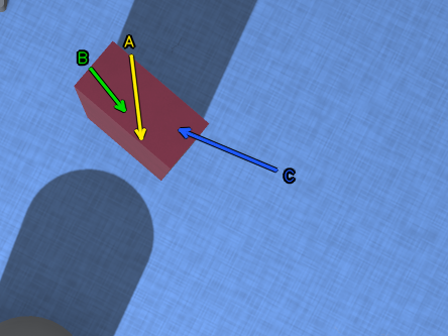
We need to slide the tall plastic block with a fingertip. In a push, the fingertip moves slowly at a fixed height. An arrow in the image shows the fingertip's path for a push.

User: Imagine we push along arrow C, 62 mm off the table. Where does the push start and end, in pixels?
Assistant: From (276, 170) to (180, 130)

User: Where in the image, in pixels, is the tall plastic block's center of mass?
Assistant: (140, 120)

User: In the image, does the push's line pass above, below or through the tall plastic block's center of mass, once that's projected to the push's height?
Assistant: Through it

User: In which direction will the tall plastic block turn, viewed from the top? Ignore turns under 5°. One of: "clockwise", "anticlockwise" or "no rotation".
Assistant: no rotation
